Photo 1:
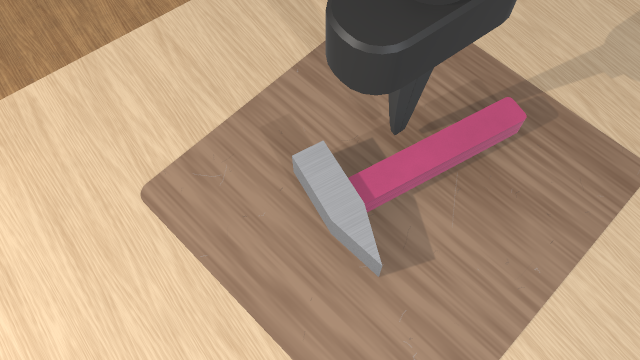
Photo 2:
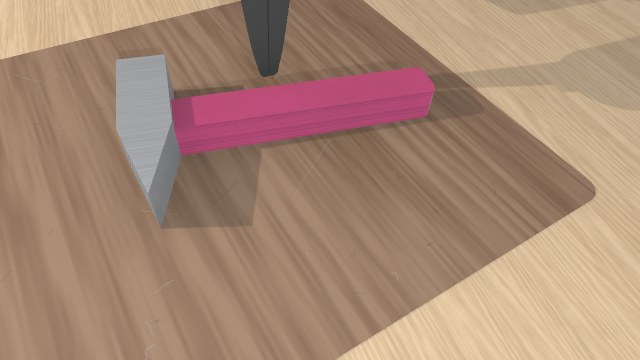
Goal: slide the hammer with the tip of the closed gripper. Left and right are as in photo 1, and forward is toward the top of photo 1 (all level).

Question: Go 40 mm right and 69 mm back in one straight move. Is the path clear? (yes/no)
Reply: no
